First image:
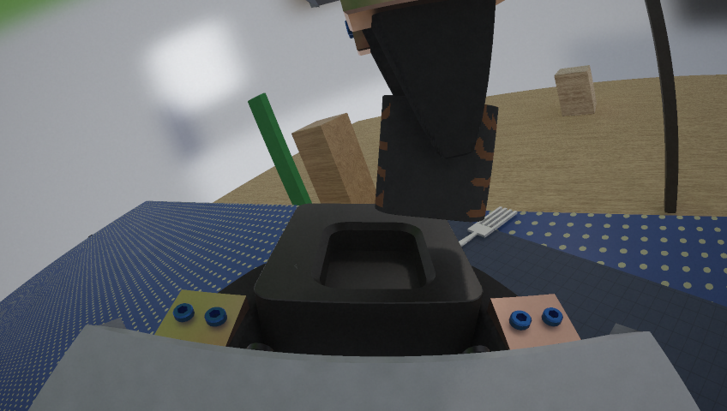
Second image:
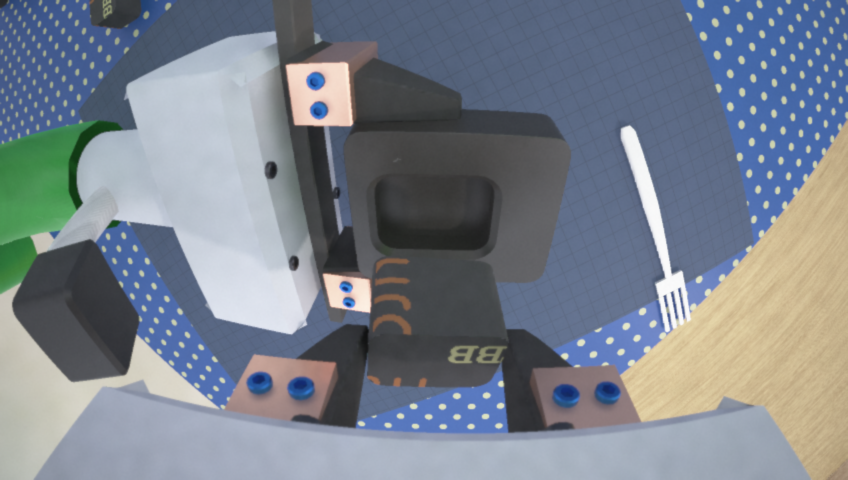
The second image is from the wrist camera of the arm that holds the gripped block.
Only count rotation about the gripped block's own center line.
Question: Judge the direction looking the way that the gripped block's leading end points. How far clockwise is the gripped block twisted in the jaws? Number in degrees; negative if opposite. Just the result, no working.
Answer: +7
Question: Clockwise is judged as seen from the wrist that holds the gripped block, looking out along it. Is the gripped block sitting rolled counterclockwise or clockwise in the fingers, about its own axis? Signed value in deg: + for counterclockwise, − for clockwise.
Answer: -7
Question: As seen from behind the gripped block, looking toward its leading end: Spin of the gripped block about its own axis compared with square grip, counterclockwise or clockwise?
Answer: Clockwise
